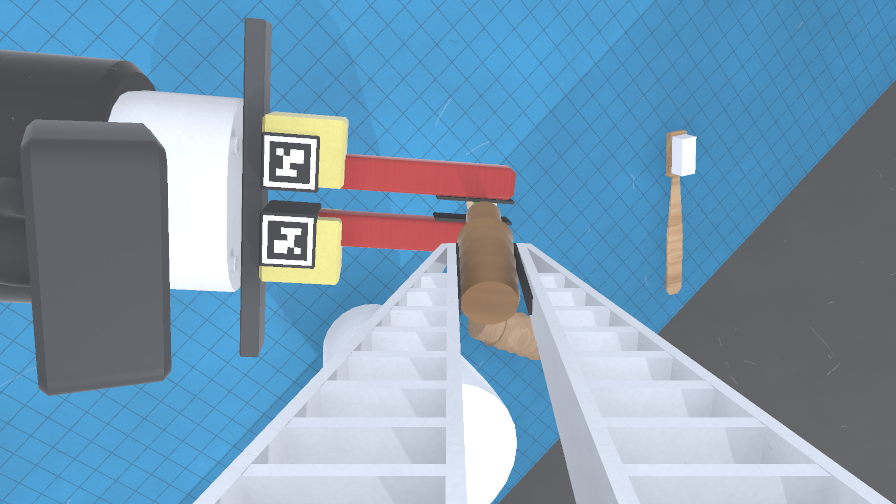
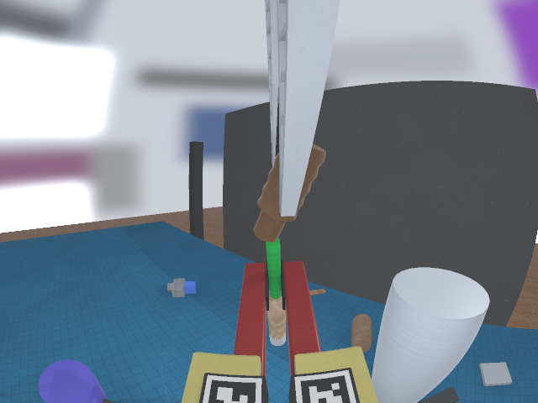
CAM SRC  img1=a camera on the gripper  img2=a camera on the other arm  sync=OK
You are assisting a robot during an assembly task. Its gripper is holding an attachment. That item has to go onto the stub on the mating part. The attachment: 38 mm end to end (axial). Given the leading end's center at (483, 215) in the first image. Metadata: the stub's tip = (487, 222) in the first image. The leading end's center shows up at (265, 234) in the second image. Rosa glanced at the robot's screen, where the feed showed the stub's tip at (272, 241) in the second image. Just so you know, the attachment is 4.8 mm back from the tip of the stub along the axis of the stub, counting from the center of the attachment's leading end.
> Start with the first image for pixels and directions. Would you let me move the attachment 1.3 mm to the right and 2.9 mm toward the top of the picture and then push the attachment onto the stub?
No. That move goes the wrong way. Swing the attachment's tail end 24 degrees toward the top of the picture, pivoting on its leading end. Shift the attachment 1.3 mm to the right and 2.9 mm toward the bottom of the picture. Then push it straight on.
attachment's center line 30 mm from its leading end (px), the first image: (488, 282)
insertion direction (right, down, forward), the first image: [0.01, -0.23, 0.97]
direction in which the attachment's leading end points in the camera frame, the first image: [0.00, -0.61, 0.80]
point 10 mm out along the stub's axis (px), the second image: (271, 220)
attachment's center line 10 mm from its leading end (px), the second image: (274, 213)
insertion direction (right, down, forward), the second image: [0.05, 0.88, 0.48]
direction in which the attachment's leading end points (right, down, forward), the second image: [-0.36, 0.84, 0.41]
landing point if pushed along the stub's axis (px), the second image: (266, 243)
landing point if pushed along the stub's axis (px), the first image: (482, 212)
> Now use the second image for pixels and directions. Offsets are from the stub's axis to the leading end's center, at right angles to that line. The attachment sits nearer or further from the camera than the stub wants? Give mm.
Nearer, 1.5 mm.
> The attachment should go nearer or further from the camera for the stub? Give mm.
Further, 1.5 mm.
